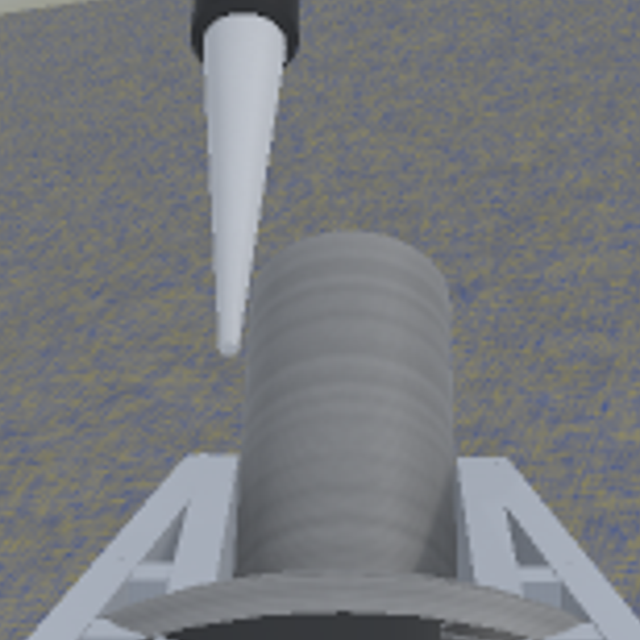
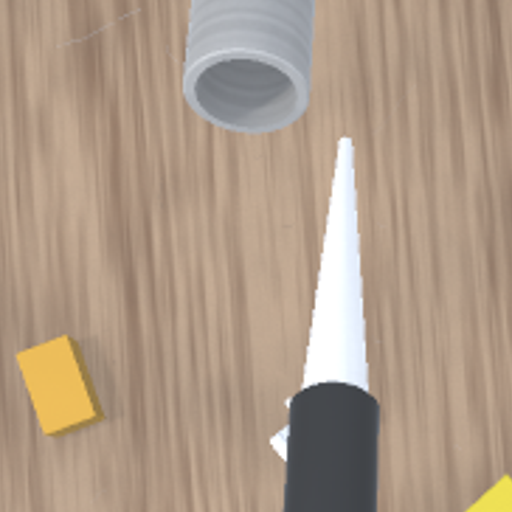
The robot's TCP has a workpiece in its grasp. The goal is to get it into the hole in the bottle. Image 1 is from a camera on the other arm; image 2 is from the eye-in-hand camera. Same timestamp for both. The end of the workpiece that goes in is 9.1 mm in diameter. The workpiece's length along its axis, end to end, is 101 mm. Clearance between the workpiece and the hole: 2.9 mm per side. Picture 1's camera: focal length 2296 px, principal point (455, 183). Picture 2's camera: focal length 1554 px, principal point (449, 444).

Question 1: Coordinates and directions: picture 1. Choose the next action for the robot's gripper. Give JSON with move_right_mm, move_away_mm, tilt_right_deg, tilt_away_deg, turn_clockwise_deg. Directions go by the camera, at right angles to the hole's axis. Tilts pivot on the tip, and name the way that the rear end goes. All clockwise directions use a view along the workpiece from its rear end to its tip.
{"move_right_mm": 11.2, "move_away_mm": -10.8, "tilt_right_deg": 1, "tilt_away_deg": 2, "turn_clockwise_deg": 0}
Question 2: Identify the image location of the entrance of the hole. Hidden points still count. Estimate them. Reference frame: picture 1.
(350, 300)
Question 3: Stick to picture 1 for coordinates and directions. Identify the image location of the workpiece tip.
(228, 349)
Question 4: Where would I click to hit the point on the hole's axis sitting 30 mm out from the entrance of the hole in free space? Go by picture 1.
(353, 91)
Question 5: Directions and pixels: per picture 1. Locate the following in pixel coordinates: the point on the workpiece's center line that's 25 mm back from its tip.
(238, 170)
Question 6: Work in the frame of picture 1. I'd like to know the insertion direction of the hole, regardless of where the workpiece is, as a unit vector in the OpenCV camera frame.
[0.02, 0.67, -0.74]
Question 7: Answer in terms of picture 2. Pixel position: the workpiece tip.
(345, 141)
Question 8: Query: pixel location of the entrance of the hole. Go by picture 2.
(246, 94)
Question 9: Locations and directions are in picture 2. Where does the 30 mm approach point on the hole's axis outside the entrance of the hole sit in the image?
(232, 265)
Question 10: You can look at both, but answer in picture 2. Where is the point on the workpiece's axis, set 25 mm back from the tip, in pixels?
(340, 279)
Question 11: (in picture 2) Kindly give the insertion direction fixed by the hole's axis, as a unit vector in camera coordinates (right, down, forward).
[0.00, -0.88, 0.47]
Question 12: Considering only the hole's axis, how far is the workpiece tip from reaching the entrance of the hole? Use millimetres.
3.4 mm
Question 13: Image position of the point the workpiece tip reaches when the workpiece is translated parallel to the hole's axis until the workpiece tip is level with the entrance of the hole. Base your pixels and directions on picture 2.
(346, 123)
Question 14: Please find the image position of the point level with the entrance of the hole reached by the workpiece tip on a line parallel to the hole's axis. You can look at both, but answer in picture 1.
(226, 375)
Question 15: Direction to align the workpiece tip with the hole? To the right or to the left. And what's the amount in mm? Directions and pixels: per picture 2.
Left, 14.9 mm
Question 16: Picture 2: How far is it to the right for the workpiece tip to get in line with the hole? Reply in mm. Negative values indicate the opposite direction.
-14.9
